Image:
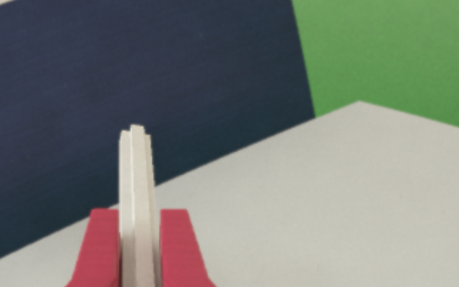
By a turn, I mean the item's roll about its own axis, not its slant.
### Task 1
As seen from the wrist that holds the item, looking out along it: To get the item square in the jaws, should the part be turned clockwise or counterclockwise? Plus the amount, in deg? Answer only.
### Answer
Counterclockwise, 12°

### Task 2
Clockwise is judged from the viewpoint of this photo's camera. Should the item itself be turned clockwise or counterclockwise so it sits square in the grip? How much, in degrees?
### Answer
Counterclockwise, 12°

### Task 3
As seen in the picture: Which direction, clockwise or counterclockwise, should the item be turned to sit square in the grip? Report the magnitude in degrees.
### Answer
Counterclockwise, 12°

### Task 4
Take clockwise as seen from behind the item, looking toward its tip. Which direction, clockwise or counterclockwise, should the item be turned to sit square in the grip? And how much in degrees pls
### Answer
Counterclockwise, 12°
